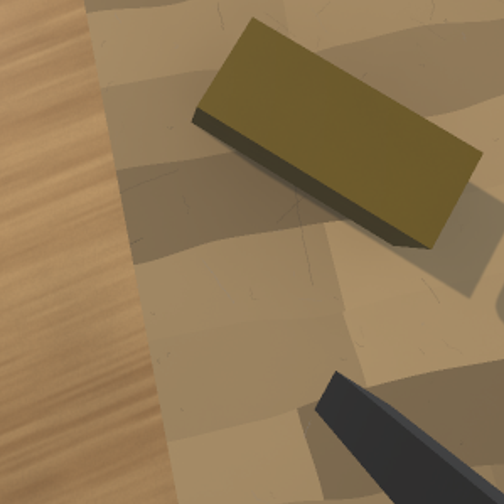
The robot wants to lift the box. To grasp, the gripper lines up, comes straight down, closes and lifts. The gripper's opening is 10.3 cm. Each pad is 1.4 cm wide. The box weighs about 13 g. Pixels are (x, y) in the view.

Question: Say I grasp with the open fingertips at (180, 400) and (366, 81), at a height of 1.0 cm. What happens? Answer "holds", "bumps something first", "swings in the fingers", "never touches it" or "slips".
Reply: holds
